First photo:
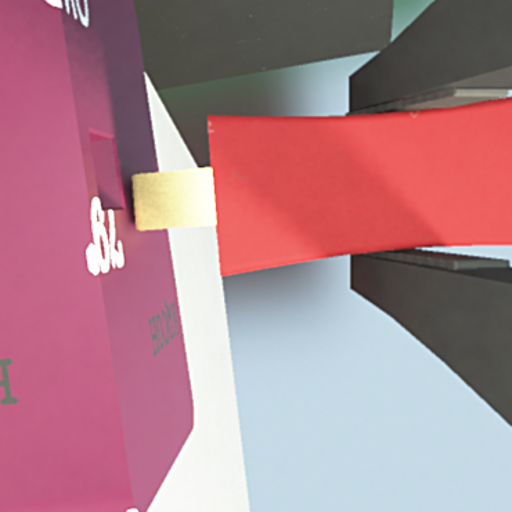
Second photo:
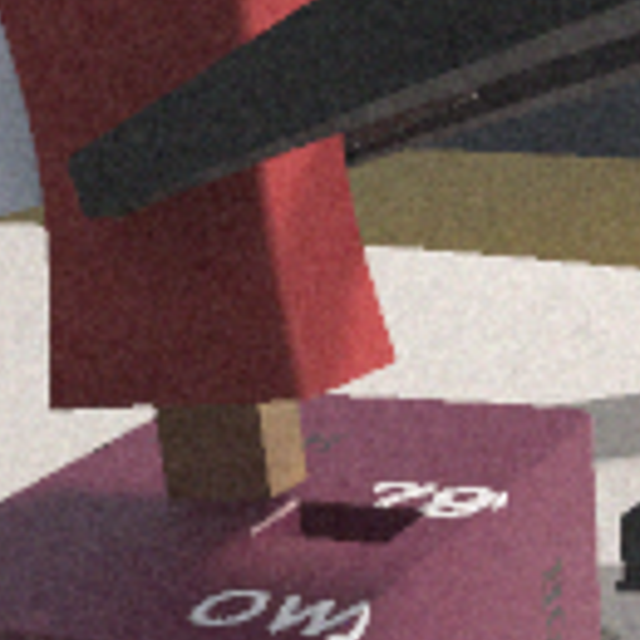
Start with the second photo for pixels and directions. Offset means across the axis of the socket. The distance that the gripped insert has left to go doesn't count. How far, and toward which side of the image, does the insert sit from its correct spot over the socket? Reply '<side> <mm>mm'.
left 9.7mm
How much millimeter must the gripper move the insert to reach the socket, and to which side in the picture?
9.7 mm to the right
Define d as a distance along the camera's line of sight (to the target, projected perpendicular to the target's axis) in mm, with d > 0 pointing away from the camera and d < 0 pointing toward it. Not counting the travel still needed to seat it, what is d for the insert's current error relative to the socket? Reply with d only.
10.7
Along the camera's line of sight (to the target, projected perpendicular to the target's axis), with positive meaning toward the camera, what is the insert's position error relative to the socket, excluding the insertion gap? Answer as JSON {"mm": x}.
{"mm": -10.7}
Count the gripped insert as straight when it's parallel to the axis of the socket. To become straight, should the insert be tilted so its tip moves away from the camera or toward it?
It should be tilted so its tip moves away from the camera.
